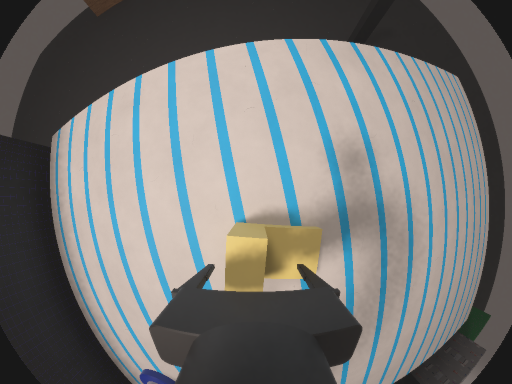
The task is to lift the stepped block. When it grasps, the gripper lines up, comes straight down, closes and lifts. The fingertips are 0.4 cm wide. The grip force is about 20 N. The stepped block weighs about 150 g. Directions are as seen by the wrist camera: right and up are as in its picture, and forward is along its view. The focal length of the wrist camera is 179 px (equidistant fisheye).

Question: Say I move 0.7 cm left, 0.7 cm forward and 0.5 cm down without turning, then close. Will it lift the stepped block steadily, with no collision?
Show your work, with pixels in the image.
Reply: Open fingertips: [209, 267] and [287, 268]
Their height above the table: 2.9 cm
Way in: clear.
The fingers overlap it by 3.8 cm from their tips.
Width at the pads: 2.9 cm
Once gripped, the pads press on it head-on.
Weight: about 150 g
Center of mass: [262, 256], 2.0 cm horizontally from the middle of where it's gripped
The pads can hold that.
Answer: Yes.
